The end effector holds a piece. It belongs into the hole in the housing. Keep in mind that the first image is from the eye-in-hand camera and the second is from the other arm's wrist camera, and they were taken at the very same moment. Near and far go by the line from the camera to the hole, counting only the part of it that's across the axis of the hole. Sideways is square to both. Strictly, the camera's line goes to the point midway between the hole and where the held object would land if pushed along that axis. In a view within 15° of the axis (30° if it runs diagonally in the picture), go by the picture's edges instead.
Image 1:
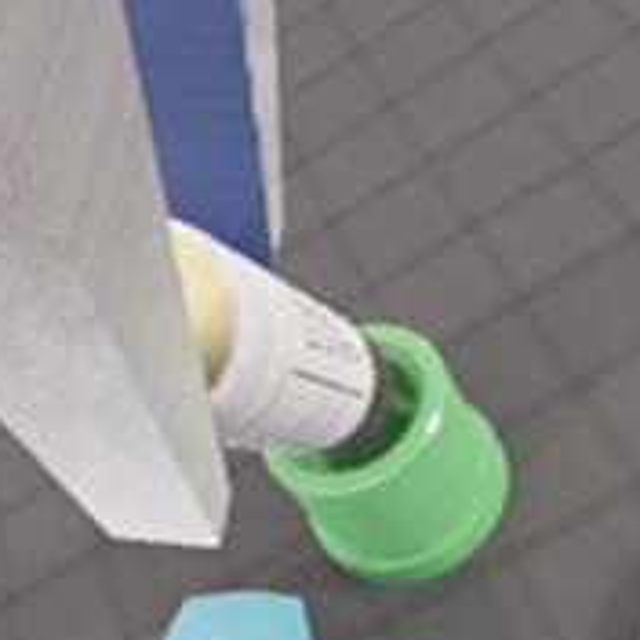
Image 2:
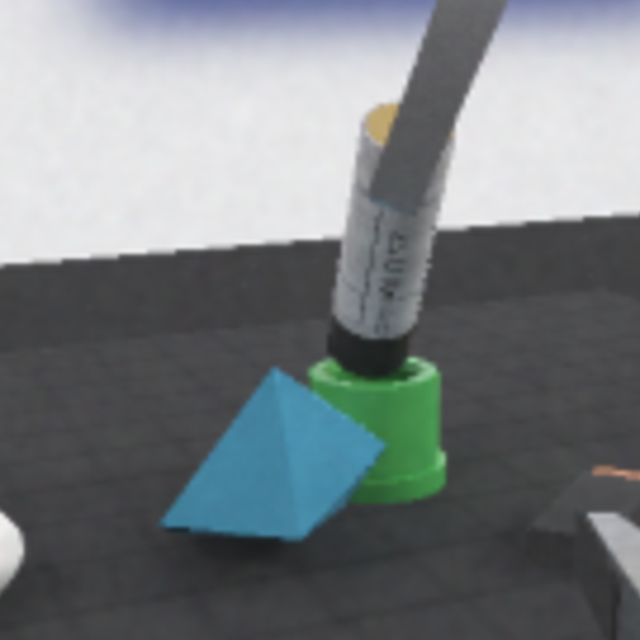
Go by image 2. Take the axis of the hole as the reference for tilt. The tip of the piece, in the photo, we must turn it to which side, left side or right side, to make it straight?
right
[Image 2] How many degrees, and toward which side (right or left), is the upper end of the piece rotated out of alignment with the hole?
8° to the right
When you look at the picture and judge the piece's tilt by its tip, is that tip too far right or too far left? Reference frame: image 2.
The tip is too far left.
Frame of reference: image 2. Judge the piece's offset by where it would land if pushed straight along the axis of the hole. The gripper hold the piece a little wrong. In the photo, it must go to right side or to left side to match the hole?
Right side
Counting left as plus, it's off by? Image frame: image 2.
1.3 mm
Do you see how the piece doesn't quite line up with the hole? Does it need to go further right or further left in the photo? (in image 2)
It needs to go further right.
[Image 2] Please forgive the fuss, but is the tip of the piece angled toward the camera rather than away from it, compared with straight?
No
